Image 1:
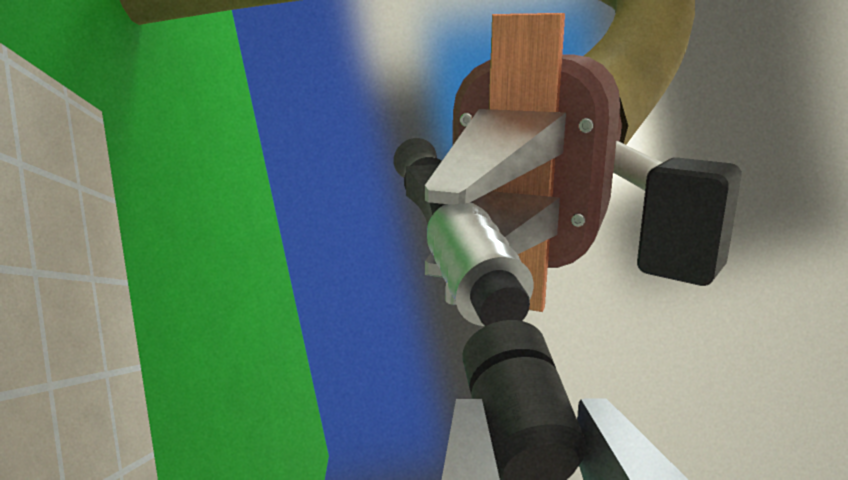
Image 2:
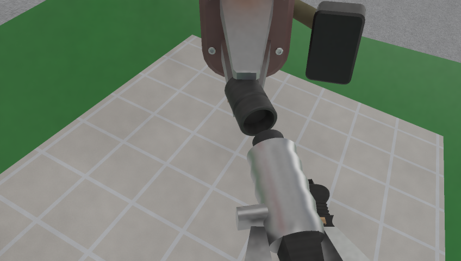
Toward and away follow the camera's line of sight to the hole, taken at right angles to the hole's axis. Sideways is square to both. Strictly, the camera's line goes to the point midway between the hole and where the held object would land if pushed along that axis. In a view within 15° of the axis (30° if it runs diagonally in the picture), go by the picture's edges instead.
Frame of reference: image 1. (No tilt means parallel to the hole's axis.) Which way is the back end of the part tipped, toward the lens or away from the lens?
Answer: Away from the lens

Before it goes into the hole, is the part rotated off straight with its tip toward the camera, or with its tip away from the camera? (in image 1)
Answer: It's rotated with its tip toward the camera.

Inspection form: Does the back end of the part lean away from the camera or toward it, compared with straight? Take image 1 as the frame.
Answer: The back end leans 5° away from the camera.

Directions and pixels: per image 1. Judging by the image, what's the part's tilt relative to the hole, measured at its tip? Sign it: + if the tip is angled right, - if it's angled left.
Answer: 7°

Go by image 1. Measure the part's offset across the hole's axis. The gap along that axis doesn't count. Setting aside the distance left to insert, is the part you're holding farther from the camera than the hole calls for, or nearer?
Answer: Farther

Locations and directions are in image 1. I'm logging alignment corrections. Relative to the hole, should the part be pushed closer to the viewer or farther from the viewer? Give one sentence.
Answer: It should be pushed closer to the viewer.

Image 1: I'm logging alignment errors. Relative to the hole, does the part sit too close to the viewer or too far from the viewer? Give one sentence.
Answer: It sits too far from the viewer.

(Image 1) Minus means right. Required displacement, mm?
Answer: 2.7 mm

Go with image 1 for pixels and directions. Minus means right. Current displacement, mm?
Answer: -2.7 mm

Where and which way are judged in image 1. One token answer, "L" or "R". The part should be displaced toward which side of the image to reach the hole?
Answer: L
